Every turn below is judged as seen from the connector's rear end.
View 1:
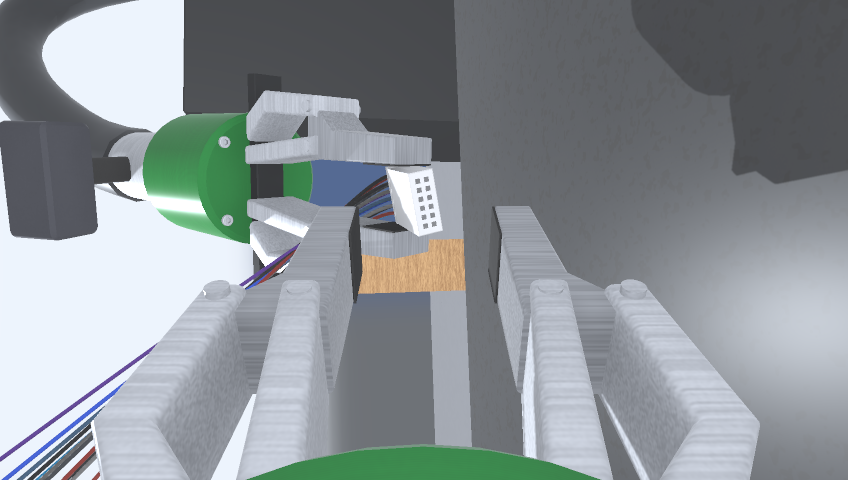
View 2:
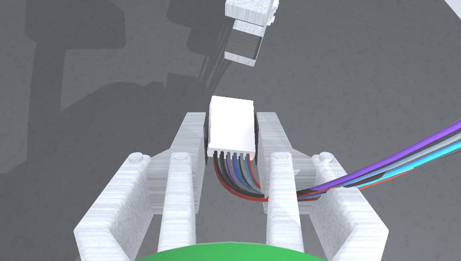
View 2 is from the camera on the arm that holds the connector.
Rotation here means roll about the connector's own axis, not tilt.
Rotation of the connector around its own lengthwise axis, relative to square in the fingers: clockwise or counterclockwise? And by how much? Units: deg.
12° clockwise
